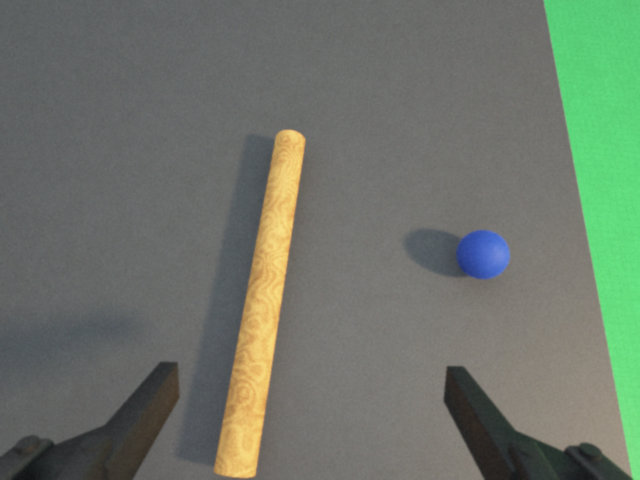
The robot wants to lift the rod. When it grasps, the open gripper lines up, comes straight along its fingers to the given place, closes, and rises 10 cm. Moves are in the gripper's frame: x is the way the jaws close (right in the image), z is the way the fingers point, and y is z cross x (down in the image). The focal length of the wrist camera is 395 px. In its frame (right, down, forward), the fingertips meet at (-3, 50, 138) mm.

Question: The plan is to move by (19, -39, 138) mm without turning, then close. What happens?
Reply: A finger hits the rod on the way in.

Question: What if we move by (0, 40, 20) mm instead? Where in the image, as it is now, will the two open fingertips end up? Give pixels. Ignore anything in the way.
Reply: (200, 439) and (421, 442)

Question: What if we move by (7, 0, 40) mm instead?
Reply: (226, 330) and (432, 333)

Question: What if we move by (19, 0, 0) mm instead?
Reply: (232, 381) and (497, 384)

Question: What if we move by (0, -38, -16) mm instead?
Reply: (152, 293) and (473, 299)

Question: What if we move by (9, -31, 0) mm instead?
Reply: (200, 296) and (479, 301)

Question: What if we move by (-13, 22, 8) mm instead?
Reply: (155, 420) and (399, 423)

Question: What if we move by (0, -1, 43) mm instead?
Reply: (211, 325) and (415, 329)
